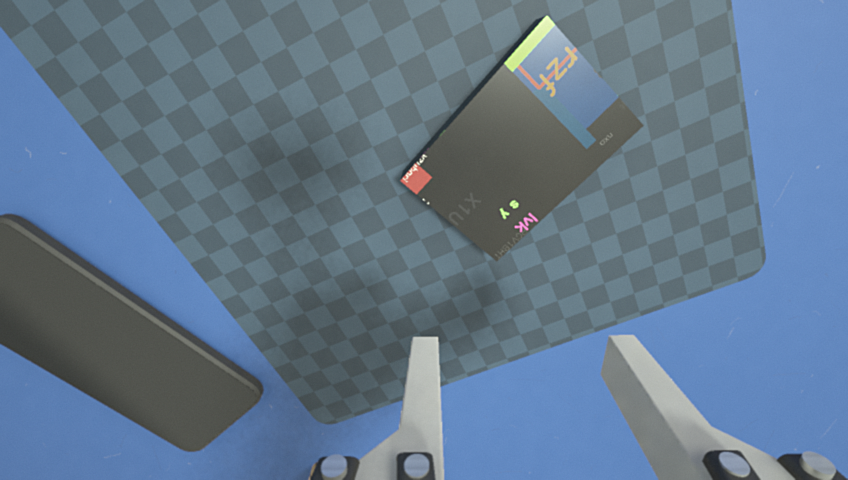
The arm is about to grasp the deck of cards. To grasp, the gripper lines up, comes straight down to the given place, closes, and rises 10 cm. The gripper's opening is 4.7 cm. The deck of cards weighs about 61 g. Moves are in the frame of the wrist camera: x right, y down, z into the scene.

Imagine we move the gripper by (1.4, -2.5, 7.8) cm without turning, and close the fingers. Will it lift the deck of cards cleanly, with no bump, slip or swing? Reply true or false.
false

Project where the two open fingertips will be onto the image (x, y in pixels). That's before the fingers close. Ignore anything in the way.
(461, 257) and (560, 256)

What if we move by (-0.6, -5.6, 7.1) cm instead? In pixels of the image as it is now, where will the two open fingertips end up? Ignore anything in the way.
(418, 191) and (520, 190)

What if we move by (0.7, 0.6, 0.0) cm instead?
(462, 379) and (628, 377)

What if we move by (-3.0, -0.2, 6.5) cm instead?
(365, 310) and (471, 309)

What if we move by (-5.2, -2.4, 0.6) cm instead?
(263, 269) and (421, 267)
